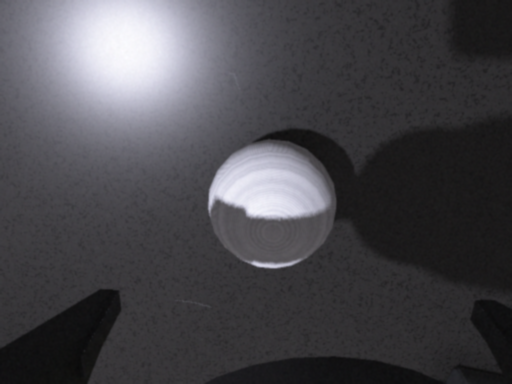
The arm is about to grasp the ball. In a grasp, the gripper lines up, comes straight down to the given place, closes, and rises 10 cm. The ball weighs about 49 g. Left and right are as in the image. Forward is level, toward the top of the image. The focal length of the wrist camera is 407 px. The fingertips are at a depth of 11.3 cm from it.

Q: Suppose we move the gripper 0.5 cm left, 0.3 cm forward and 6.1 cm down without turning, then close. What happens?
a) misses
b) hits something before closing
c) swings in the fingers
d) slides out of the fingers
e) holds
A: e

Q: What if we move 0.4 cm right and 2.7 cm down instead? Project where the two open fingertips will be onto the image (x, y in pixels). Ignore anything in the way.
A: [158, 250] and [445, 258]

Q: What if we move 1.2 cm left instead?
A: [79, 298] and [428, 308]

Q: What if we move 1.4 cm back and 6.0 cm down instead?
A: [171, 239] and [398, 245]

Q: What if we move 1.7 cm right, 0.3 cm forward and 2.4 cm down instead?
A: [194, 248] and [491, 256]

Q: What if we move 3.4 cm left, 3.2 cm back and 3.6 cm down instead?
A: [76, 309] and [324, 316]
